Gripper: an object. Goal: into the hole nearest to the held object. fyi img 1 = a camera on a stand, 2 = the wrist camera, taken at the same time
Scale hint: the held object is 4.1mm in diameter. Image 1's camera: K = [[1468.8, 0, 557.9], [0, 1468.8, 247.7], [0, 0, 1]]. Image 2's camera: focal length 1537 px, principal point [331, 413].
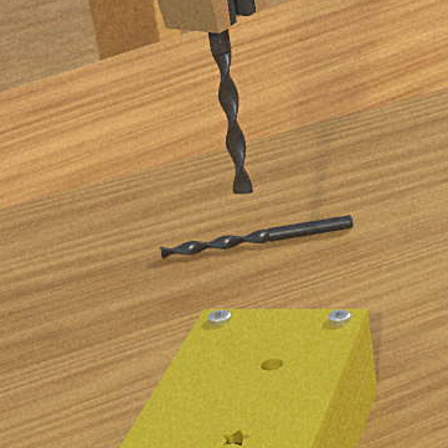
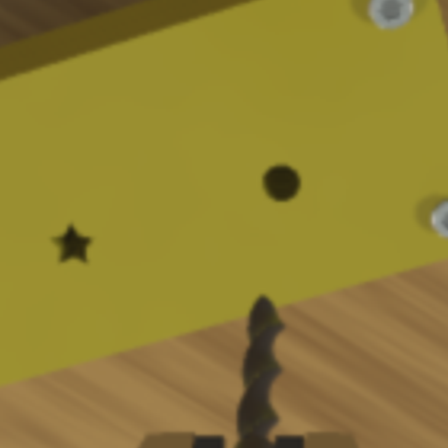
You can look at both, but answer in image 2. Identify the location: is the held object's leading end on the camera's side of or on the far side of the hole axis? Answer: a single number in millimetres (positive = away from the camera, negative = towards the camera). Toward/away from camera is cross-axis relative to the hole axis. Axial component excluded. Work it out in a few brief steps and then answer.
Image 2: leading end at [268, 311], hole at [281, 183]
Image 1: leading end at [243, 192], hole at [272, 364]
Let g be the gap along the axis, d the offset away from image 2's camera, and s the offset to the right in image 2
s ≈ -0.1 mm
In image 2 it looks 13.4 mm out along the axis: 0.33 g + 0.94 d = 13.4
In image 1 it looks 36.2 mm out along the axis: 0.87 g - 0.33 d + 0.37 s = 36.2
Solving: g = 41.5 mm, d = -0.3 mm
Answer: -0.3
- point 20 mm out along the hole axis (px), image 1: [259, 284]
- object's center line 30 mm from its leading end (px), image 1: [221, 54]
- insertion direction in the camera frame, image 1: [0.05, 0.89, 0.44]
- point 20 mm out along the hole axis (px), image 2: [276, 239]
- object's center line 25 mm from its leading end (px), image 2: [258, 423]
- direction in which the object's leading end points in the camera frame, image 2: [0.00, -0.46, 0.89]
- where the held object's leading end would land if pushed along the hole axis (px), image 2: [280, 180]
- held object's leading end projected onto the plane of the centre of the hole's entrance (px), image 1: [270, 364]
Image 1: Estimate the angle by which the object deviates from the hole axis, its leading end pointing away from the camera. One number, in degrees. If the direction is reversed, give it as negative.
0
